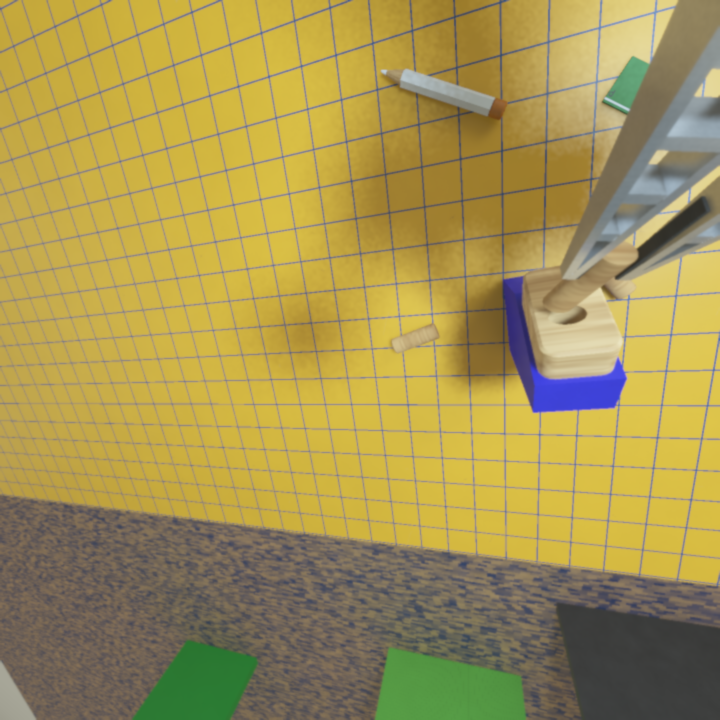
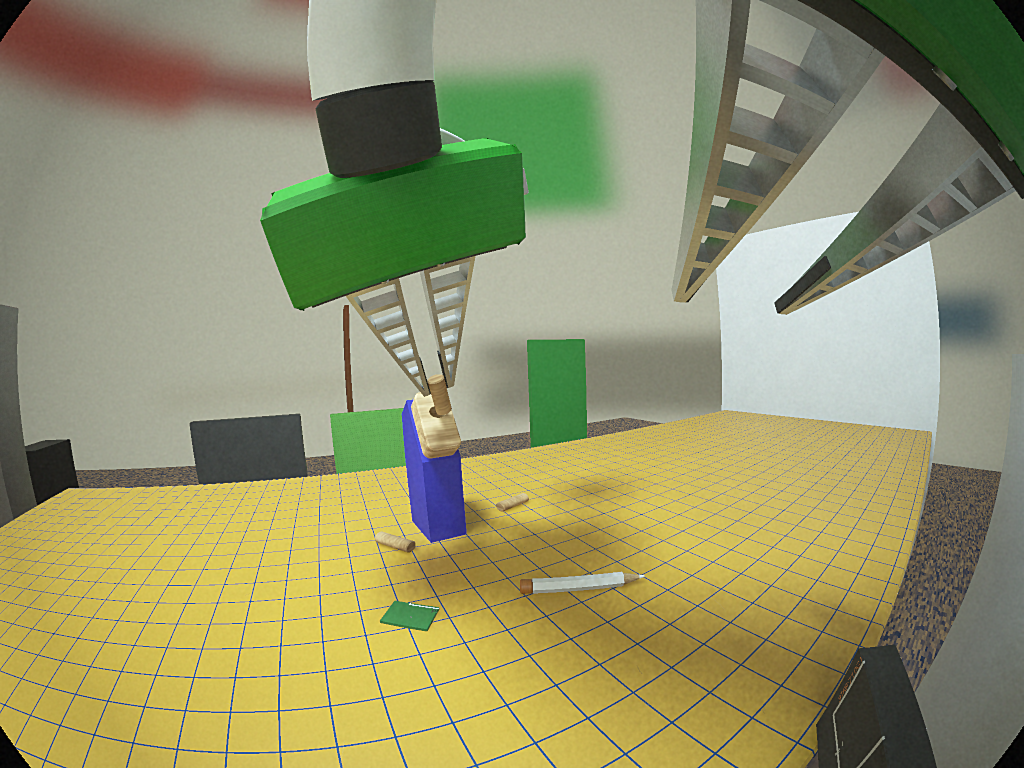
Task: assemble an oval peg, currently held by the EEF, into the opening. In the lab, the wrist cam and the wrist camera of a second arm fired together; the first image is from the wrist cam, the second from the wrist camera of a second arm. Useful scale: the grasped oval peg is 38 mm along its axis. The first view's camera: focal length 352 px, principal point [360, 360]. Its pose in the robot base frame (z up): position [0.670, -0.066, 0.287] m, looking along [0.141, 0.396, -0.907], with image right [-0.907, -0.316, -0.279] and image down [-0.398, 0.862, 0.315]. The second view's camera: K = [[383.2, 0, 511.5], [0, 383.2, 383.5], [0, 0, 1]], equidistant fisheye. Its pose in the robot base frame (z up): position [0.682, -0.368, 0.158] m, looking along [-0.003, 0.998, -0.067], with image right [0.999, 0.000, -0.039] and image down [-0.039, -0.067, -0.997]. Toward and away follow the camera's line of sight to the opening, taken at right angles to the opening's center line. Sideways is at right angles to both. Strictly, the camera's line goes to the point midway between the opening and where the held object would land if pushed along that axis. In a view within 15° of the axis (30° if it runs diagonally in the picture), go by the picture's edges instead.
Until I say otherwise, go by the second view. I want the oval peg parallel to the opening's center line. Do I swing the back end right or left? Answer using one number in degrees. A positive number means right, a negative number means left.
28
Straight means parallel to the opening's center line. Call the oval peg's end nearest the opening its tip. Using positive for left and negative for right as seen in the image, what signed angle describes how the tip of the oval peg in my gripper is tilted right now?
-28°
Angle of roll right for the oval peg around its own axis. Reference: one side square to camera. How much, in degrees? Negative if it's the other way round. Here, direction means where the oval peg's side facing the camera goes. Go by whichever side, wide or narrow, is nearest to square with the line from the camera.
7
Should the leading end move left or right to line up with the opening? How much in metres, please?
left, 0.0046 m
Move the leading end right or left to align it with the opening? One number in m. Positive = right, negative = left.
-0.0046
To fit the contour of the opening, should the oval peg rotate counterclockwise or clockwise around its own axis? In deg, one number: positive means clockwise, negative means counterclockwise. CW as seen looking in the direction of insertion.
3
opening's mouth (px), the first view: [566, 314]
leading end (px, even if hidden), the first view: [556, 303]
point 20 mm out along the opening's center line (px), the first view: [572, 279]
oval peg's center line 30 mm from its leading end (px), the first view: [603, 264]
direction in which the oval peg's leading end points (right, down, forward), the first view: [-0.02, 0.32, 0.95]
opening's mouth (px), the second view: [437, 411]
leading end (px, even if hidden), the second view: [444, 411]
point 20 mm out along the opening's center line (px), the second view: [444, 399]
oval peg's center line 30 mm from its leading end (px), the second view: [437, 385]
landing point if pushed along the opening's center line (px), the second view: [442, 413]
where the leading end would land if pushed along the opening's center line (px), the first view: [555, 311]
